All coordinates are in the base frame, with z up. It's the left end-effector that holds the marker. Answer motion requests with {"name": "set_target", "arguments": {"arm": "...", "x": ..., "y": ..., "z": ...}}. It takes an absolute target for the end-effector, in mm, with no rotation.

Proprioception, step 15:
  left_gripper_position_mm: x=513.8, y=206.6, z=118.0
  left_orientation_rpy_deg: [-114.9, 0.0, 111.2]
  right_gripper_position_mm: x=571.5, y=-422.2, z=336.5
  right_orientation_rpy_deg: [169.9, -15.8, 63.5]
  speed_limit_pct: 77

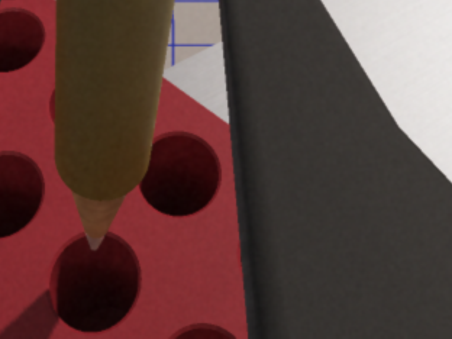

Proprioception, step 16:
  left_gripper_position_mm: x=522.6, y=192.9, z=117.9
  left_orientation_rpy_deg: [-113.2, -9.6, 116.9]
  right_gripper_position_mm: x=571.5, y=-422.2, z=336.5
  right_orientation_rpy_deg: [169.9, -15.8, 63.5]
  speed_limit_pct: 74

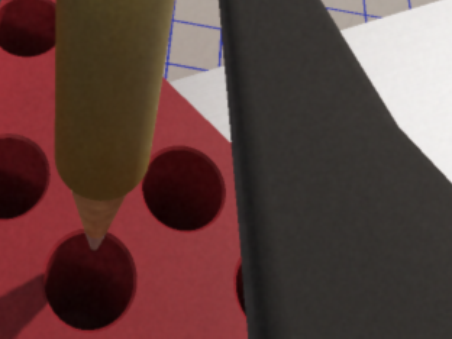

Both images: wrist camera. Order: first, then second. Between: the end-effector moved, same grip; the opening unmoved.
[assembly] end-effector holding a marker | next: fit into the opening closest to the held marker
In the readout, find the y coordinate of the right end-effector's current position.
-422.2 mm

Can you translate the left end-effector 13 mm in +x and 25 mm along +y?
{"name": "set_target", "arguments": {"arm": "left", "x": 535.6, "y": 217.9, "z": 117.9}}
